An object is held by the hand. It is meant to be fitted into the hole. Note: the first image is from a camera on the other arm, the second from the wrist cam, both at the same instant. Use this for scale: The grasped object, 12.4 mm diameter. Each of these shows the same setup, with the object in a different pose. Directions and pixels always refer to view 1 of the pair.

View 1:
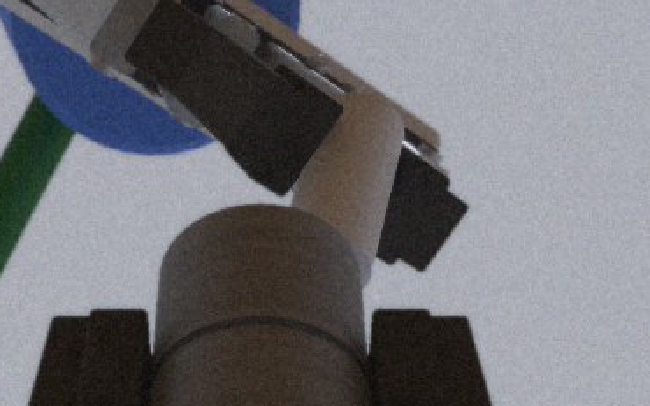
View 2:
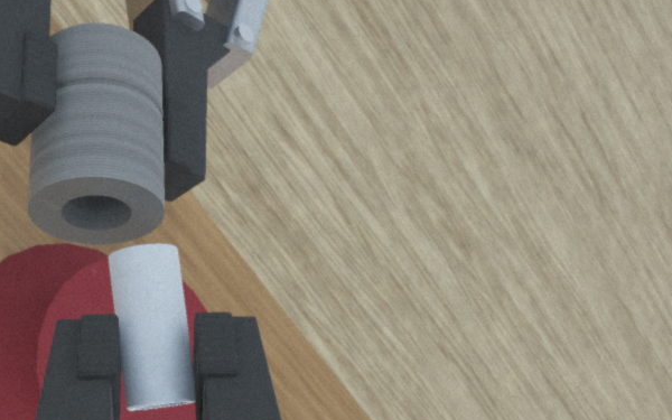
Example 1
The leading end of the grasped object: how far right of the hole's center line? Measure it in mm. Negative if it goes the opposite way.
7.8
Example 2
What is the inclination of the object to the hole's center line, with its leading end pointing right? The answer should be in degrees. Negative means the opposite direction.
-13
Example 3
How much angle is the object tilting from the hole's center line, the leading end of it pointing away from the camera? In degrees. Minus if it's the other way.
6
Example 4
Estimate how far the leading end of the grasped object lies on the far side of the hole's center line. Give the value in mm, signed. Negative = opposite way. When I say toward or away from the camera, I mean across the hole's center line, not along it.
3.4

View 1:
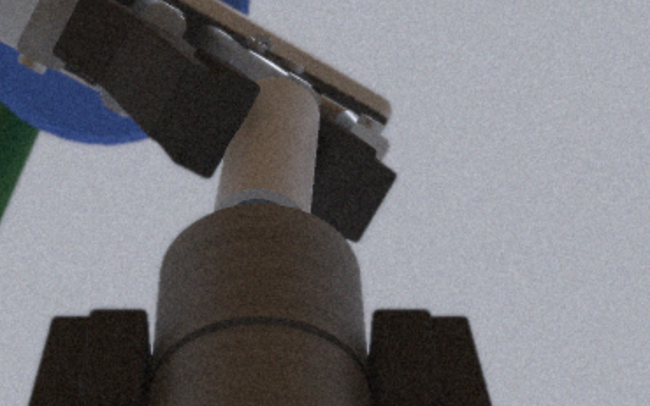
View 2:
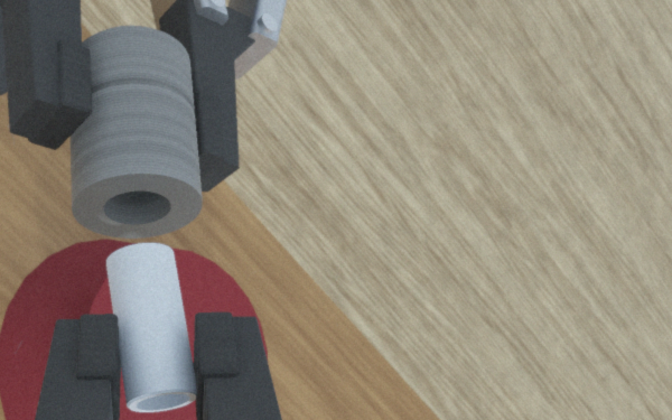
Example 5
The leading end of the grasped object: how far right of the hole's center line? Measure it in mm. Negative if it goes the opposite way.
0.0
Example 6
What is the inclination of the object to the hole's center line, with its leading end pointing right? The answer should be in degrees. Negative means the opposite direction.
-5
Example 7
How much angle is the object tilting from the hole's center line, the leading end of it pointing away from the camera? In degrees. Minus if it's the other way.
-2
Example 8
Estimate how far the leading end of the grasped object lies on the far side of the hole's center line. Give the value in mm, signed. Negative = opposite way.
0.0
